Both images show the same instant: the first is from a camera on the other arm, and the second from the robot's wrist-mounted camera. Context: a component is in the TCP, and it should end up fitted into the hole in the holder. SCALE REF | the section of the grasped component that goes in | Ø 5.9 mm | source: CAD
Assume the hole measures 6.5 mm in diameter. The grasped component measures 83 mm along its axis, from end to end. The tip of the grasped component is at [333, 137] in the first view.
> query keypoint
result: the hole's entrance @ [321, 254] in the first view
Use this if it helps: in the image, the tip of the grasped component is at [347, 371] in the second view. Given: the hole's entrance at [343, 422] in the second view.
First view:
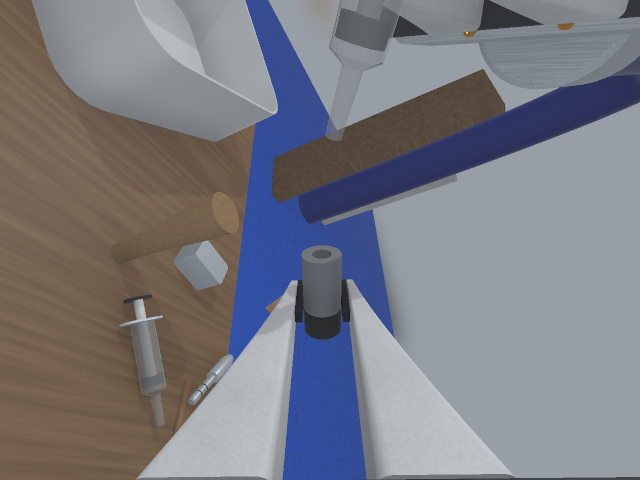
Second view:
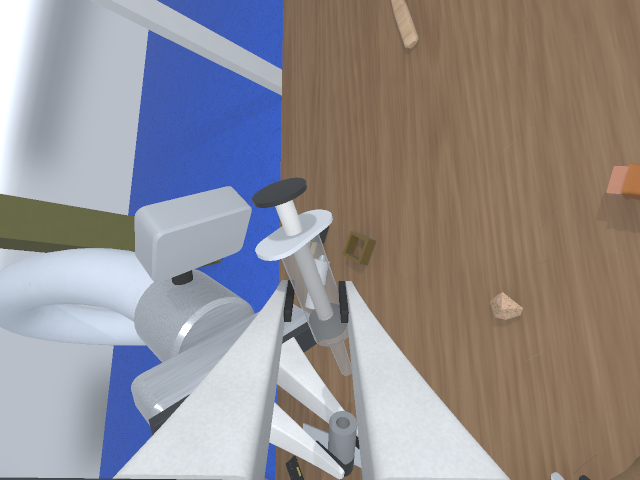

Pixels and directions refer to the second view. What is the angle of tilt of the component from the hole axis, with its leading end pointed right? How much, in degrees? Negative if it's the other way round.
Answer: 17
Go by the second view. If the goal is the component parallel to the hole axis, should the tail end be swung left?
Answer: no
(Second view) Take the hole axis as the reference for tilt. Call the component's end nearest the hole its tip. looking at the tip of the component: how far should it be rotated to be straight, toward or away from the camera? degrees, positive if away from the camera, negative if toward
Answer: -6°
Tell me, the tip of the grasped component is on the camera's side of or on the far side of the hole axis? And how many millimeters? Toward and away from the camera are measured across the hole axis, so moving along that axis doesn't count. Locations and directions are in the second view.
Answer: 4.9 mm to the camera's side
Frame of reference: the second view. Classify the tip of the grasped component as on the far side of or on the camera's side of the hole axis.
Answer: camera's side
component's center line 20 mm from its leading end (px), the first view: [353, 64]
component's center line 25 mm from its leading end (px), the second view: [330, 326]
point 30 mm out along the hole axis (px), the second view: [346, 374]
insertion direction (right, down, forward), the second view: [-0.02, 0.91, 0.41]
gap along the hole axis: 36.4 mm
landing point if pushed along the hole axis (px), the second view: [343, 432]
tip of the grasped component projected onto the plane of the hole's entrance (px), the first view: [332, 249]
